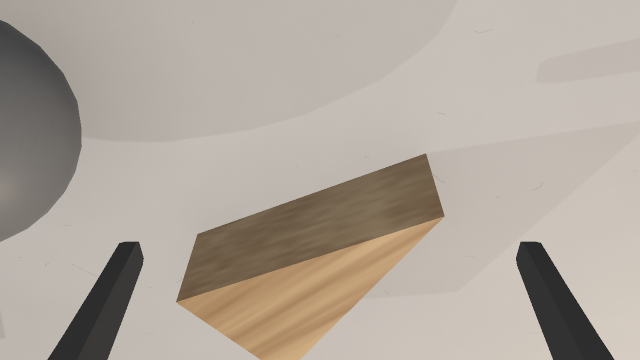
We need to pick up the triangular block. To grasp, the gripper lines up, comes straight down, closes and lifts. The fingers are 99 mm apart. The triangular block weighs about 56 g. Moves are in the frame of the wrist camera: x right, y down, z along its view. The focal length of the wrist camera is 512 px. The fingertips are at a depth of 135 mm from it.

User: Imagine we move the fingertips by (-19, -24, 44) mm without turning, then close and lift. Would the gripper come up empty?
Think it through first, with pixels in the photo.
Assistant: Open fingertips: (130, 163) and (414, 162)
Their height above the table: 9 mm
Way in: a finger hits the triangular block at (437, 219).
Answer: Yes

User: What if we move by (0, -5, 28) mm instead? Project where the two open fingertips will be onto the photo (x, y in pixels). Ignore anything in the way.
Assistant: (172, 220) and (483, 220)

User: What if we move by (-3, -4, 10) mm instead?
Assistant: (143, 232) and (492, 232)

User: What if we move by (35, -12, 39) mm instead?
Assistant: (283, 199) and (576, 199)

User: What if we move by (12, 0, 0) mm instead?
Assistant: (186, 249) and (563, 249)
